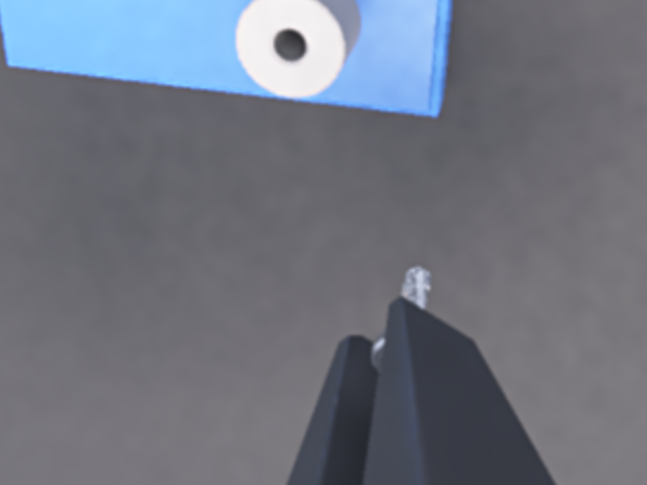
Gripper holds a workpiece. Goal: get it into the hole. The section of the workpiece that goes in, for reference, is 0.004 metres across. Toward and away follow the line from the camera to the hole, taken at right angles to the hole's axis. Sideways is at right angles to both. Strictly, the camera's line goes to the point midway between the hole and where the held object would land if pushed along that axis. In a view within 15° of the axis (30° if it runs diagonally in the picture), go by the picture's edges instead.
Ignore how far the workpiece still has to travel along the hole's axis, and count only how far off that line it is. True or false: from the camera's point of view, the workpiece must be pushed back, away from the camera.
False
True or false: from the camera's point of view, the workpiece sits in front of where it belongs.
False
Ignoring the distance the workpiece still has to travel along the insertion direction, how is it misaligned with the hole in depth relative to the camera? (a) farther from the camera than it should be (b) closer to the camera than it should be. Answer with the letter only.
a
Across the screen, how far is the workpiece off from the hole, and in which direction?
31.0 mm to the right
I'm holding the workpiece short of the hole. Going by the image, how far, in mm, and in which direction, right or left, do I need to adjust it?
31.0 mm, left
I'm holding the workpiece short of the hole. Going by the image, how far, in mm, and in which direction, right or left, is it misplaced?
31.0 mm, right
